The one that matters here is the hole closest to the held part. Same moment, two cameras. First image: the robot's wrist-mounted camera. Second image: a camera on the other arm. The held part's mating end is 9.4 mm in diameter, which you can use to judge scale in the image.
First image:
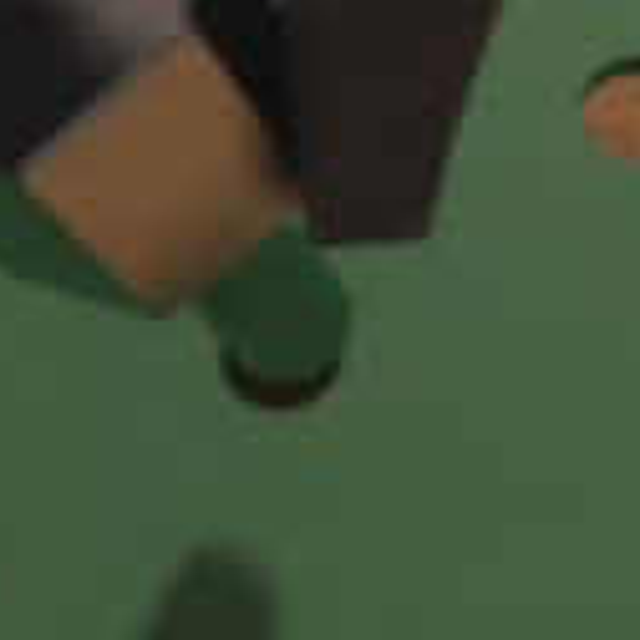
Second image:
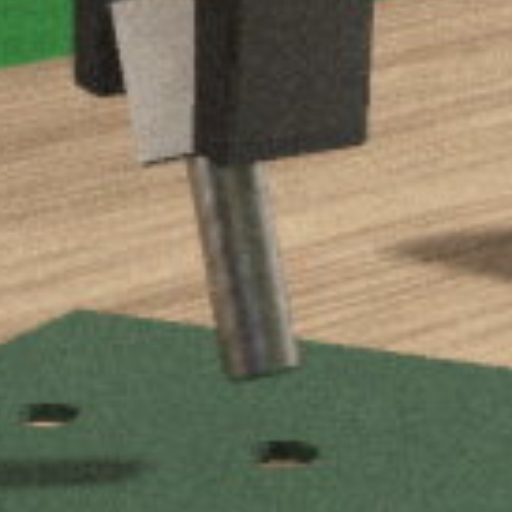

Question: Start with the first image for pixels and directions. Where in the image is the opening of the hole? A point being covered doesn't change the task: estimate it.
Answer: (280, 353)
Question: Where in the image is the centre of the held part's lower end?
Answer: (295, 325)
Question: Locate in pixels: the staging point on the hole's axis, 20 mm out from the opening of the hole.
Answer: (267, 233)
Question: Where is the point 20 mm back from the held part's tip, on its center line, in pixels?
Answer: (196, 209)
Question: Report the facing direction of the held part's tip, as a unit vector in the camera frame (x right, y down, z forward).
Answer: [0.37, 0.30, 0.88]
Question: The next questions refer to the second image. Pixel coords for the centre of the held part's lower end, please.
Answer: (262, 376)
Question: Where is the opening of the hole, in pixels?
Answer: (280, 454)
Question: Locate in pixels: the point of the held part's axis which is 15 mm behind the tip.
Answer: (241, 255)
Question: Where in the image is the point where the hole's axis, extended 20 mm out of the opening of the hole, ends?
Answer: (277, 299)
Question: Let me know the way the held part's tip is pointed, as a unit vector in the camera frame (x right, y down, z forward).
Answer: [0.18, 0.98, 0.12]
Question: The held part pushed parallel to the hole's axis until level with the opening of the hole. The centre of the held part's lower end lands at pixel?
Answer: (265, 461)
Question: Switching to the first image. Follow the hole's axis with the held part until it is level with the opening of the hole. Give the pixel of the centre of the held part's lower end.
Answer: (300, 386)
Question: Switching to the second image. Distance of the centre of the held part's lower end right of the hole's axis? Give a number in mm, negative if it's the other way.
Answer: -2.0
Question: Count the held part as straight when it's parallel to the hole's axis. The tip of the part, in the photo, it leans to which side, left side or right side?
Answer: right
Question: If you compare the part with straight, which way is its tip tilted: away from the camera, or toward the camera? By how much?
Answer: Toward the camera, 14 degrees
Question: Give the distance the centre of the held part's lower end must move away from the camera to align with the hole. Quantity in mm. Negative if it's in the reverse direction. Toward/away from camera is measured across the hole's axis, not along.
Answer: 2.6
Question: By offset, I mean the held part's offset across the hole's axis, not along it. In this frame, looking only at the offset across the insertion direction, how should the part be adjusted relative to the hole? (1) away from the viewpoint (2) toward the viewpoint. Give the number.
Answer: 1
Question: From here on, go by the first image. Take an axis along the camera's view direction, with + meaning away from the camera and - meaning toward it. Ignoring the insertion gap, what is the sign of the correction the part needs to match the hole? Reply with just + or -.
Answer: +
